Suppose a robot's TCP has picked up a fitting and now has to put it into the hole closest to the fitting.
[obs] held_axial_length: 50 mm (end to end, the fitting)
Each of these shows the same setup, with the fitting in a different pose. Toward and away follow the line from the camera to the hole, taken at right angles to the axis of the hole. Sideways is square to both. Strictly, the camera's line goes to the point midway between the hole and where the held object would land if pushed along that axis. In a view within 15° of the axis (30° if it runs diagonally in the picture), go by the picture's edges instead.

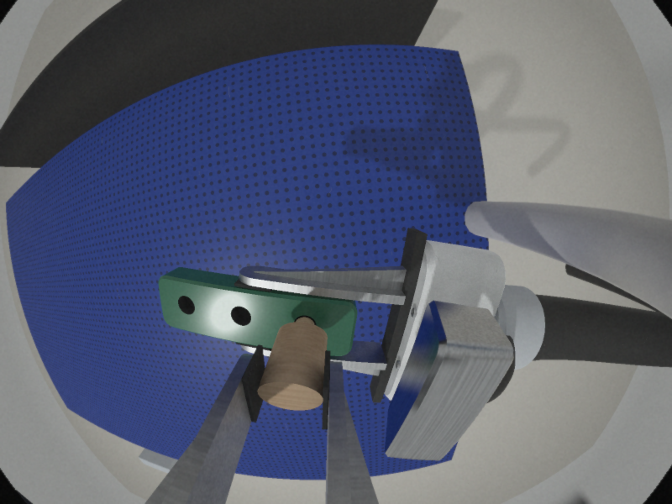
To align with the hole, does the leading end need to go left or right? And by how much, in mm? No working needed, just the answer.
0.0 mm
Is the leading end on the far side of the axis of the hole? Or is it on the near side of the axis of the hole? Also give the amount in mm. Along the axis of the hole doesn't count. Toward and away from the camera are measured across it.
0.0 mm
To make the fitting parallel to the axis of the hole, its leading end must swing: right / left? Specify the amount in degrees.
0°
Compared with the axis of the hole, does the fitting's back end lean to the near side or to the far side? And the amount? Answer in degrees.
0°
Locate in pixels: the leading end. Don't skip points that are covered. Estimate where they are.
[304, 325]
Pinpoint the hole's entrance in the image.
[304, 325]

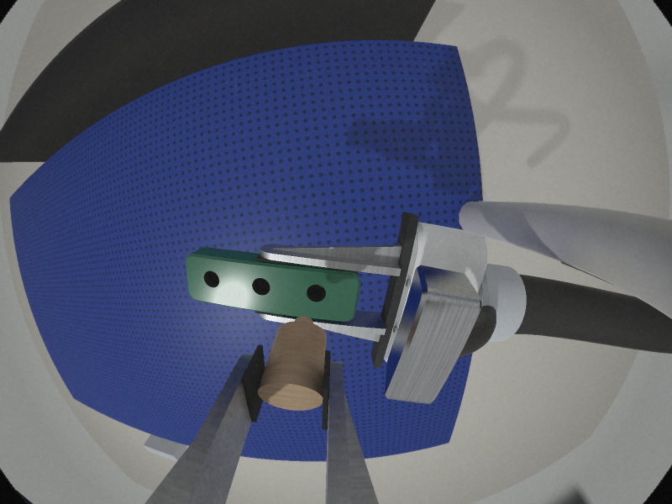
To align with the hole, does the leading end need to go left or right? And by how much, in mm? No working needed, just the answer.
Right, 3.6 mm
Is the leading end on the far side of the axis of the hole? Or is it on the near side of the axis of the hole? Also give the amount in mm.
Far side, 4.8 mm
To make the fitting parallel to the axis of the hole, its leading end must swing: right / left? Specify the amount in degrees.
0°
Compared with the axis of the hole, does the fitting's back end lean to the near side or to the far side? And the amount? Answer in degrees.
Near side, 2°
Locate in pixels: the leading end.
[303, 324]
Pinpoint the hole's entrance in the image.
[316, 293]

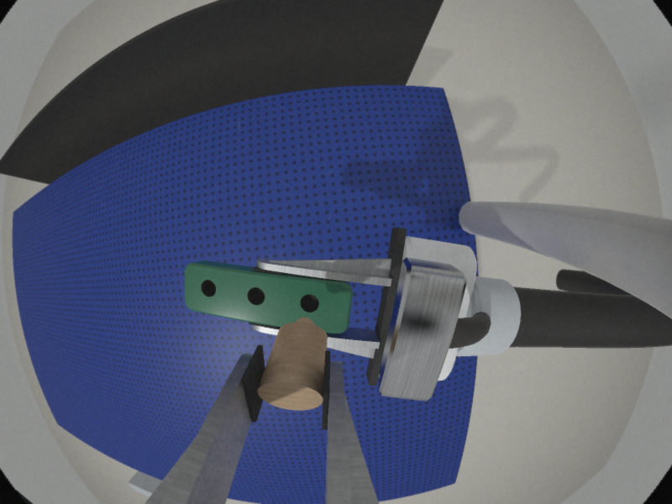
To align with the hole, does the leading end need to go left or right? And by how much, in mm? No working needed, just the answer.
Left, 1.2 mm
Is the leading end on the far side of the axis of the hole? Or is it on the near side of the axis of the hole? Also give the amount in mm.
Far side, 3.4 mm
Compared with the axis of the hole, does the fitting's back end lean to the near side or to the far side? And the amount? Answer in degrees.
Far side, 9°
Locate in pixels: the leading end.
[304, 325]
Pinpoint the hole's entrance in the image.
[309, 303]

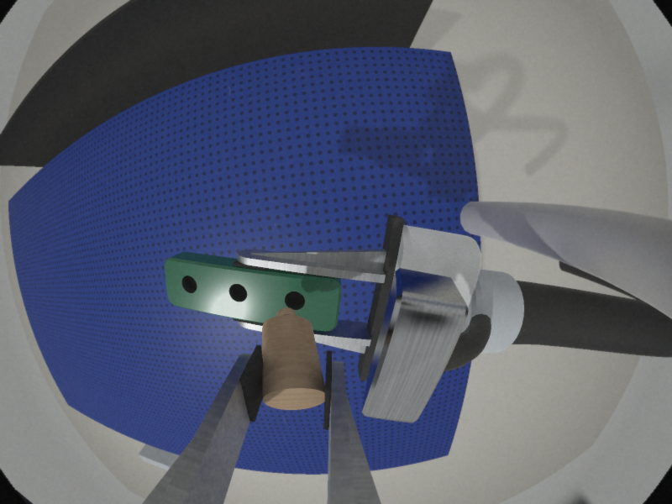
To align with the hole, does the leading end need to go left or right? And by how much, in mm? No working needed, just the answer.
Right, 1.5 mm
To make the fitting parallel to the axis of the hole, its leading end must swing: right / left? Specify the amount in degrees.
Right, 15°
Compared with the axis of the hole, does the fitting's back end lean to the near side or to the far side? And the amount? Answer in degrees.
Far side, 4°
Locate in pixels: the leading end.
[286, 315]
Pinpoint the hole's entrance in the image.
[294, 300]

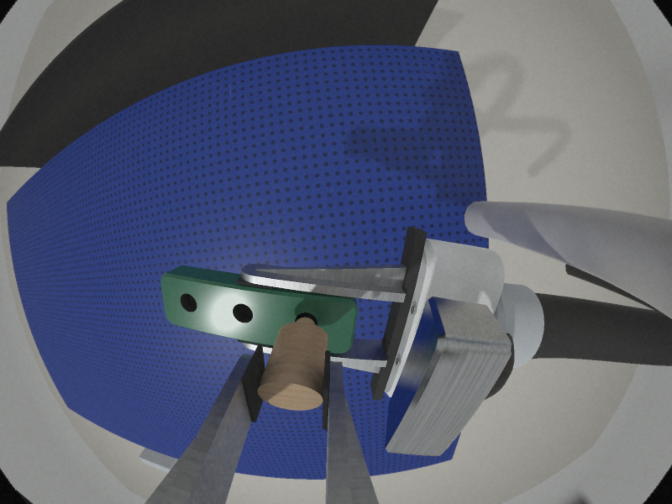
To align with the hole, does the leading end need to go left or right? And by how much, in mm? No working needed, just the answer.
Left, 0.1 mm
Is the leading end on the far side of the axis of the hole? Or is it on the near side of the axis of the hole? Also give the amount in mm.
Far side, 0.6 mm
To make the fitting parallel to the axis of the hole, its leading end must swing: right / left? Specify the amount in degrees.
0°
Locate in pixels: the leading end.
[305, 325]
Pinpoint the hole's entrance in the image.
[306, 322]

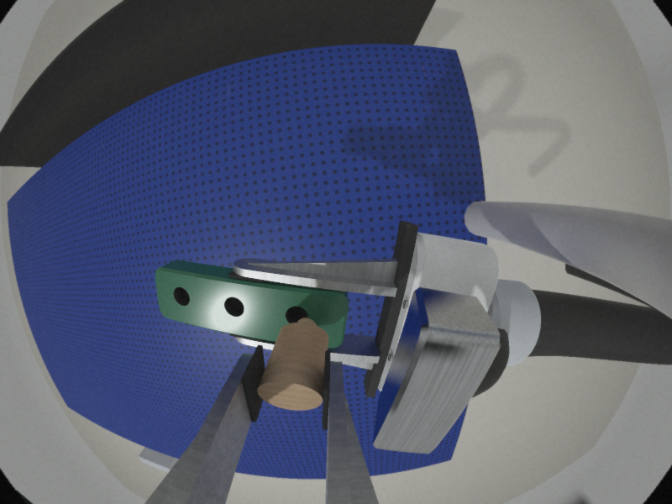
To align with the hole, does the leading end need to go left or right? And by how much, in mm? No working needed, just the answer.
Left, 6.1 mm
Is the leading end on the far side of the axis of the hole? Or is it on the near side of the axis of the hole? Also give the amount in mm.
Far side, 2.7 mm
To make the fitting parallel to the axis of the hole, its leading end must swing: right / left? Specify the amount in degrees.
Left, 1°
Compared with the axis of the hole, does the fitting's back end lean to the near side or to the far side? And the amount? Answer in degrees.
0°
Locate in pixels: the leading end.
[306, 326]
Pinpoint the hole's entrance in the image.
[296, 316]

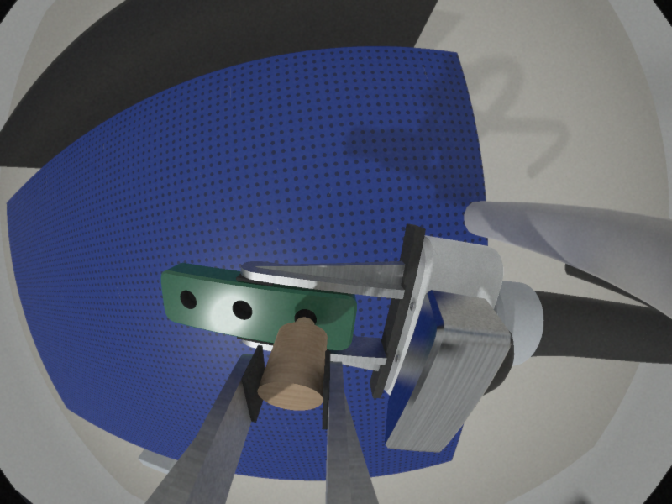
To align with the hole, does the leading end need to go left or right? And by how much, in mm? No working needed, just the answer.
Left, 0.4 mm
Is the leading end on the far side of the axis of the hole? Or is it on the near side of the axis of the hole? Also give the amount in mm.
Far side, 2.1 mm
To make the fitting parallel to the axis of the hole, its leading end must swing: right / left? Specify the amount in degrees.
0°
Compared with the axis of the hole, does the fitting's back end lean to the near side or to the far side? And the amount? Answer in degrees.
0°
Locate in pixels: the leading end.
[304, 325]
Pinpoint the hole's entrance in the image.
[305, 319]
